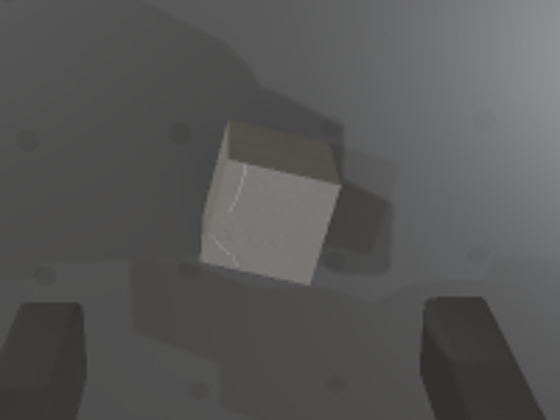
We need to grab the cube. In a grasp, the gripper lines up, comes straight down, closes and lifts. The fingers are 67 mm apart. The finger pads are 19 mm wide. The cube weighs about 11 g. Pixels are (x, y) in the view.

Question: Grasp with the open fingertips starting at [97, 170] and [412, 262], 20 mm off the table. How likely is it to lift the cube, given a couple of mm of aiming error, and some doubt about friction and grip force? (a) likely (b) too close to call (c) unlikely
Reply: b
